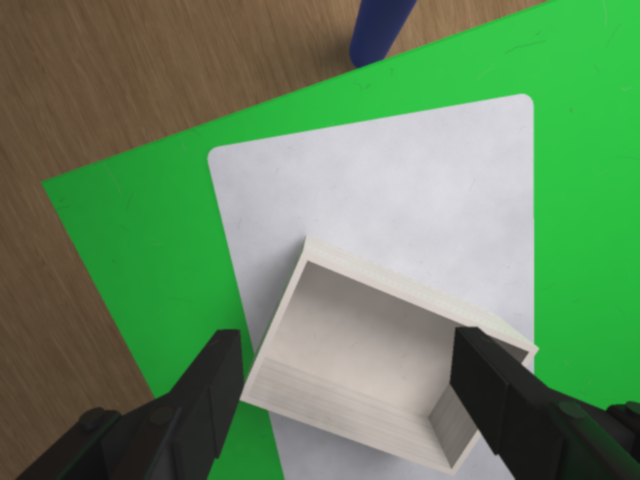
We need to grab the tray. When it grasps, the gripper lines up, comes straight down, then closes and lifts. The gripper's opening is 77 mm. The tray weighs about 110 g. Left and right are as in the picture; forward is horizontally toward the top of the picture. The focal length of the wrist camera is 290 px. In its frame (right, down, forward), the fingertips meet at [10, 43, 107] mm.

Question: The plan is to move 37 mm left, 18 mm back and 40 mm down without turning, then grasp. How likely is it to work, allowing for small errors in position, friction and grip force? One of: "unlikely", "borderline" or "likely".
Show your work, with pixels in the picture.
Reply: Open fingertips: [192, 341] and [342, 339]
Their height above the table: 54 mm
Way in: clear.
Between the pads: nothing. They close 11 mm short of it.
Answer: unlikely
